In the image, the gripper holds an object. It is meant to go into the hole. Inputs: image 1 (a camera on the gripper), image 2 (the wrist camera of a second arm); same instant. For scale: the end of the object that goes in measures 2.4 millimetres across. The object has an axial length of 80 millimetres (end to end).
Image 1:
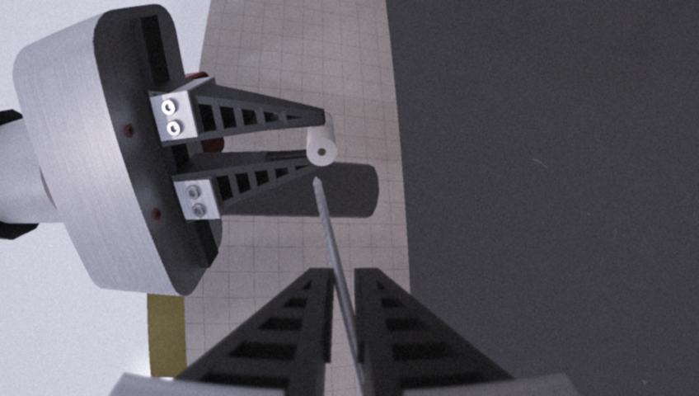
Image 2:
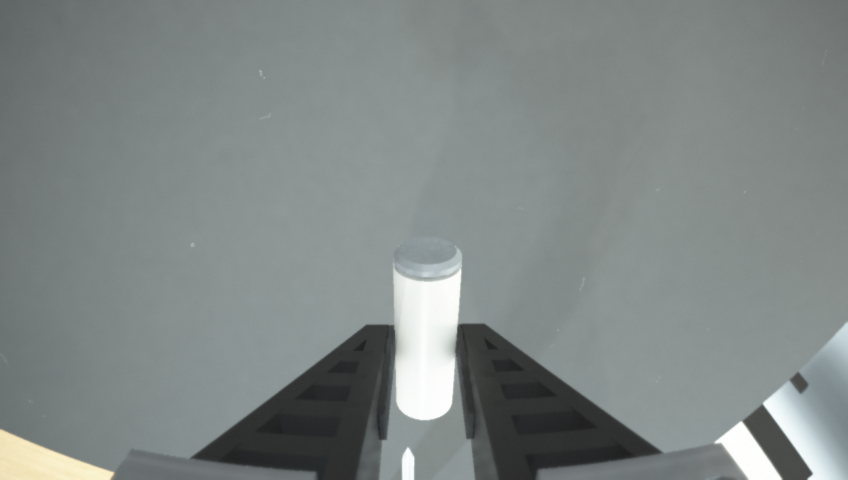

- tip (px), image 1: (315, 177)
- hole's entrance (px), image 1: (321, 152)
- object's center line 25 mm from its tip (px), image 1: (325, 221)
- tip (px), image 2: (407, 448)
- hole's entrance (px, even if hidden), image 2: (424, 399)
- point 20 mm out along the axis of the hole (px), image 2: (422, 462)
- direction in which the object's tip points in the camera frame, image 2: [0.02, -0.85, -0.53]
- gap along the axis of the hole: 12 mm
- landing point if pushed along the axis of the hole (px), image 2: (407, 408)
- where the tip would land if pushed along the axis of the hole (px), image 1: (315, 161)
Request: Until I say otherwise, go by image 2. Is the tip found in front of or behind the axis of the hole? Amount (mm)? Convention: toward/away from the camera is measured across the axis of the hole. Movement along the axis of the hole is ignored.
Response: 2 mm in front
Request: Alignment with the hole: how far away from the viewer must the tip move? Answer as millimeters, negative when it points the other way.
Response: 2
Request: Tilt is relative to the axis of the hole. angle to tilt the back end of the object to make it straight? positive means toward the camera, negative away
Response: +5°
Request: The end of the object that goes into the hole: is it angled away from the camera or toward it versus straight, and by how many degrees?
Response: Toward the camera, 5°
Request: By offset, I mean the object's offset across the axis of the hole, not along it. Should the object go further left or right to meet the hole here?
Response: right
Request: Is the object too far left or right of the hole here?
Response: left
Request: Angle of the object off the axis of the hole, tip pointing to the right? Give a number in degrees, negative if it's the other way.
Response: 0
